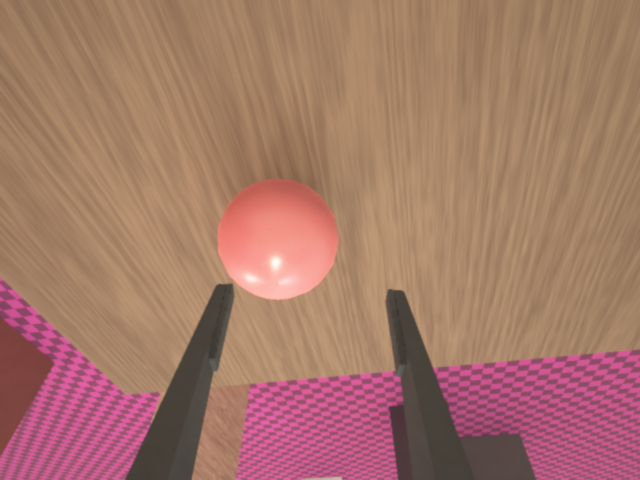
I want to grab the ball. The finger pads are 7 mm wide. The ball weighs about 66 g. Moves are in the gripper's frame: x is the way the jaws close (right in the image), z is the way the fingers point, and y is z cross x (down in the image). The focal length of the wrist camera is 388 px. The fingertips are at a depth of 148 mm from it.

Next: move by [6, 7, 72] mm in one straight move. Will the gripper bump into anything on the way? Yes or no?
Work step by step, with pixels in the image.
Path of the gripper's tip: [310, 292] to [324, 198]
Height above the table: 78 mm to 6 mm
After 24 mm, a finger hits the ball at [248, 257].
Answer: Yes

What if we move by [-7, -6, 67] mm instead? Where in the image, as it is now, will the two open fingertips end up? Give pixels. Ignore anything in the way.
[242, 178] and [358, 183]

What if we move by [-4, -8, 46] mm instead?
[241, 201] and [368, 206]

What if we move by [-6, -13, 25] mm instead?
[225, 220] and [368, 225]

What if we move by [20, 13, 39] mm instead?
[293, 247] and [414, 251]
